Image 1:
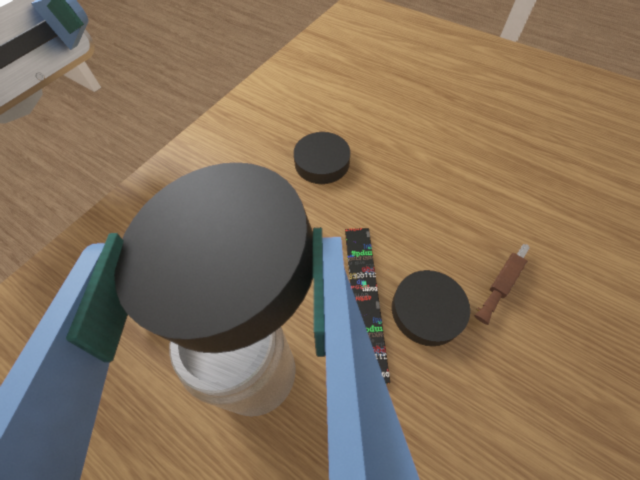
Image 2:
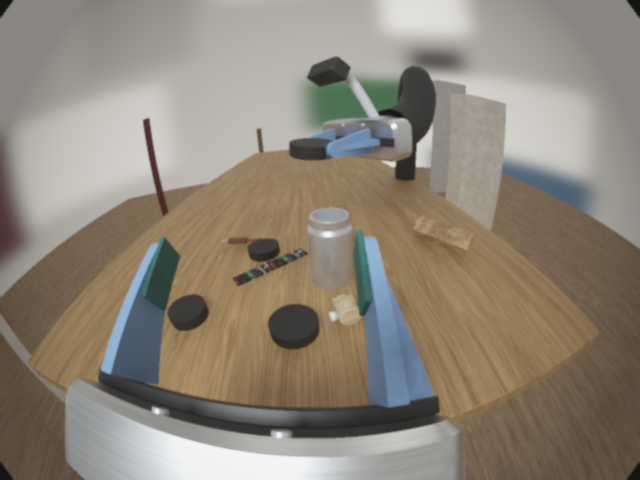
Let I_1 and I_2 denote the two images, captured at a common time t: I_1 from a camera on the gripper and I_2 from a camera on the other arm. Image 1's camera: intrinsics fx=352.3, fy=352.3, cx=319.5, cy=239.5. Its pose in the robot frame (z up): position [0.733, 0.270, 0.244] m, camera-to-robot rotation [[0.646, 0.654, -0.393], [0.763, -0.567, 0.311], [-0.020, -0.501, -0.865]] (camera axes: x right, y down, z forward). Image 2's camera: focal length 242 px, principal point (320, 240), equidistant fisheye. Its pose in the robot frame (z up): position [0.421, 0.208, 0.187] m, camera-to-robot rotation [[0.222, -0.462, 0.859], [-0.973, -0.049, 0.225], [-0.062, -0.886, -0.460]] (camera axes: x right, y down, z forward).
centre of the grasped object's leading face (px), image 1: (230, 263)
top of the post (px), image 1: (220, 337)
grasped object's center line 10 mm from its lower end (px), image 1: (215, 246)
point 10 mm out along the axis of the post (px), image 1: (214, 330)
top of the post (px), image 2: (329, 214)
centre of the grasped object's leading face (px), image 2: (312, 154)
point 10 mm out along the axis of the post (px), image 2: (328, 206)
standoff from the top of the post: 67.1 mm
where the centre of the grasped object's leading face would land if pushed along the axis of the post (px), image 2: (316, 210)
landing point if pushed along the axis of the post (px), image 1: (266, 329)
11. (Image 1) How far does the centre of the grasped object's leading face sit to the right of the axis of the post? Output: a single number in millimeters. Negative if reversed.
+20.0
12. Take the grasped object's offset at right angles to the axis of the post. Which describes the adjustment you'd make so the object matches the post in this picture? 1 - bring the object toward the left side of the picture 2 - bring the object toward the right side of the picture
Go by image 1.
1
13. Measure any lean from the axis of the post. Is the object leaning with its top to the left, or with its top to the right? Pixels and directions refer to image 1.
Top to the left
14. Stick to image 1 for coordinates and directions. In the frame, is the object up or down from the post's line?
It's up from the line in the frame.
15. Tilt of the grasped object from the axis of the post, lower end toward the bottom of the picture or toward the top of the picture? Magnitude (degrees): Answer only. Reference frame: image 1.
0 degrees
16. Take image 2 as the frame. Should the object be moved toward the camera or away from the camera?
toward the camera
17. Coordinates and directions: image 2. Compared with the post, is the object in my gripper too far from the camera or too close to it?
It's too far from the camera.
